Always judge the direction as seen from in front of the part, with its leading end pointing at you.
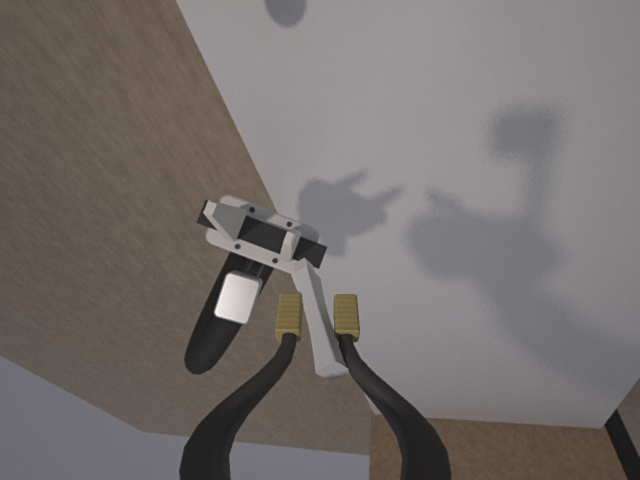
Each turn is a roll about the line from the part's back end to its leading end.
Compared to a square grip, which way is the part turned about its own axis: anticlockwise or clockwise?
clockwise
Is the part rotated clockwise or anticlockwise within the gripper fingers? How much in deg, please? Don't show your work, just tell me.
clockwise, 30°
